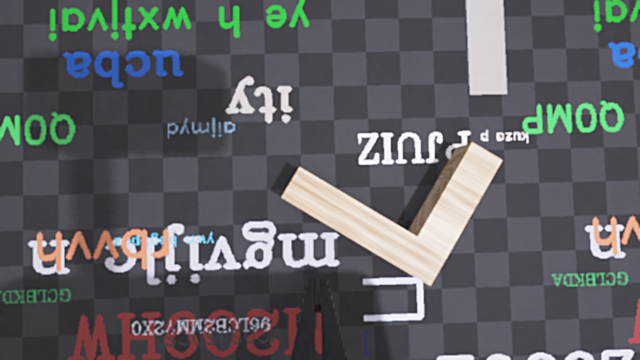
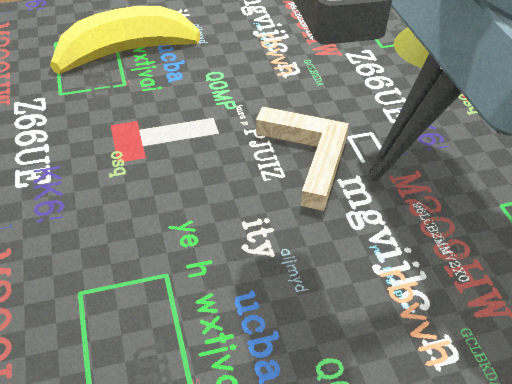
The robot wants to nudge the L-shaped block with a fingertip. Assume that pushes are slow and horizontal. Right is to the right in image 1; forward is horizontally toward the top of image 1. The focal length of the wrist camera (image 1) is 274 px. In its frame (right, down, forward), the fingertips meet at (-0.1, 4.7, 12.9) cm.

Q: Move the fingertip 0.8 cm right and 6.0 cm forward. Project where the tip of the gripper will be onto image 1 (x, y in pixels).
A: (334, 154)

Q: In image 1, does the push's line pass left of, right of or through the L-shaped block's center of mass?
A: Left of it

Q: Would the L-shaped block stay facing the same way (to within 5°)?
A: No

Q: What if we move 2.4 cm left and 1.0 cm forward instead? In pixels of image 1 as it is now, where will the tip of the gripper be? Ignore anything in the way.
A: (266, 259)

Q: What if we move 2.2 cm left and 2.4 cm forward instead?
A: (270, 229)
